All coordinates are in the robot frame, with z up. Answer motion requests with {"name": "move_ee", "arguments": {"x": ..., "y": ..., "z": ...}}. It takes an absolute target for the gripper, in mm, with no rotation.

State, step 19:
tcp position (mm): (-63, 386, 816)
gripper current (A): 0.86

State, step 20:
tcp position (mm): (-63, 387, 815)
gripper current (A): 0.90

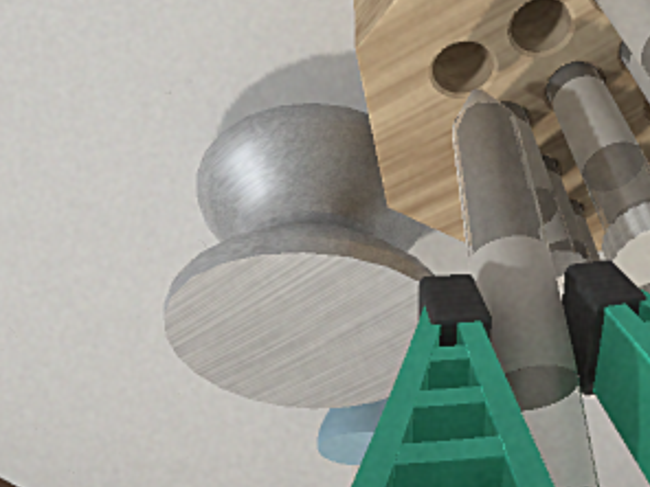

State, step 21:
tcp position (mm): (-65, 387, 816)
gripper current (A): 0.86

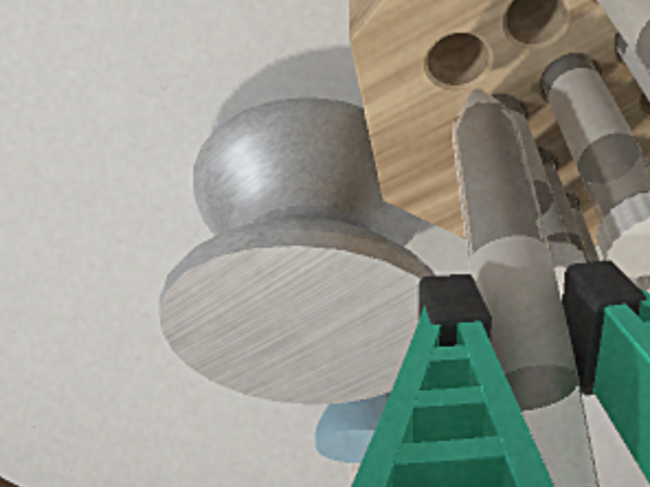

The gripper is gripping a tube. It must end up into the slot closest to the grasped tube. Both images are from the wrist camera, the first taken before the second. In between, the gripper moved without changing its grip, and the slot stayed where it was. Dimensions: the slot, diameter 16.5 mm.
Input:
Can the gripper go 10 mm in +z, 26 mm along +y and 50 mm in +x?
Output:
{"name": "move_ee", "arguments": {"x": -15, "y": 413, "z": 826}}
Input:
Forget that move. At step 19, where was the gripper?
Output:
(-63, 386, 816)
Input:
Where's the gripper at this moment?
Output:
(-65, 387, 816)
